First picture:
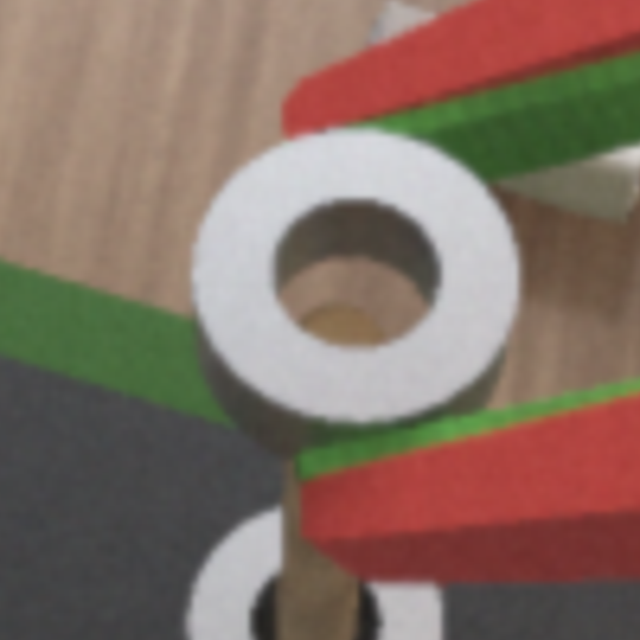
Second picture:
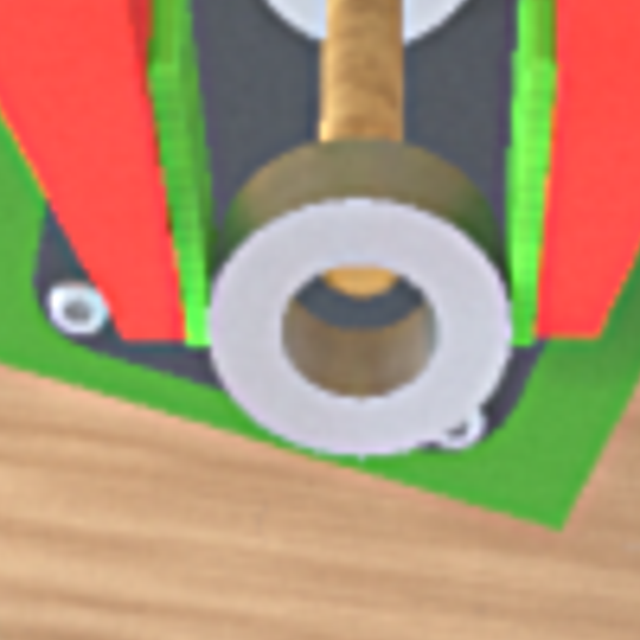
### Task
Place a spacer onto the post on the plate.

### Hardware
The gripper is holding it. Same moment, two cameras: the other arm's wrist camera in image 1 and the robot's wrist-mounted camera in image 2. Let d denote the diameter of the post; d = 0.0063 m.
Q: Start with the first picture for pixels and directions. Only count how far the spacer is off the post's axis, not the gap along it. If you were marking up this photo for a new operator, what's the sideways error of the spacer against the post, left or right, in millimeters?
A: Right, 1 mm
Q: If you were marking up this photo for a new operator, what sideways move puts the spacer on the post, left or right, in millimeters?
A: Left, 1 mm
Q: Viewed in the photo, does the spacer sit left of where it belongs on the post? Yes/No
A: No
